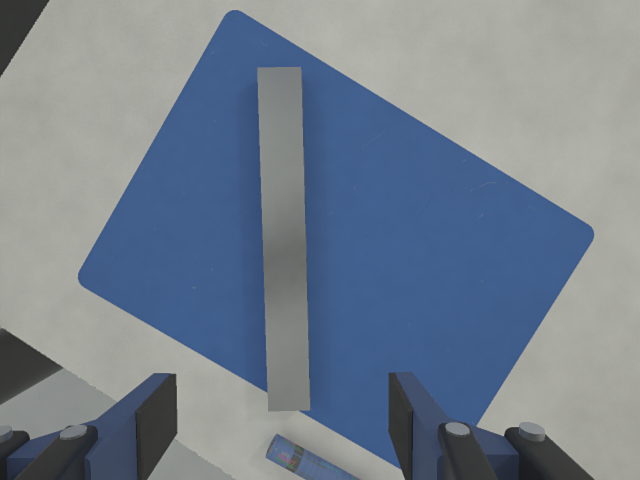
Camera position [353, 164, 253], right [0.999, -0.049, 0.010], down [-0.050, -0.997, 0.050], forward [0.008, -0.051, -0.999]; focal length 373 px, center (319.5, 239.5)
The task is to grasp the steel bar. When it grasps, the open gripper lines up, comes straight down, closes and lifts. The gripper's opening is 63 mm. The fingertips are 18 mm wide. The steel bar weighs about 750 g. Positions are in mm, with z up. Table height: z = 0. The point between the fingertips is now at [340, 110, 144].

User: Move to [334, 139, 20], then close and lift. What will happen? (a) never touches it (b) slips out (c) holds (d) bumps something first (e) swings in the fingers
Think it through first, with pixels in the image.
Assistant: Open fingertips: [237, 261] and [338, 261]
Their height above the table: 20 mm
Way in: clear.
Between the pads: nothing. They close 4 mm short of it.
Answer: a
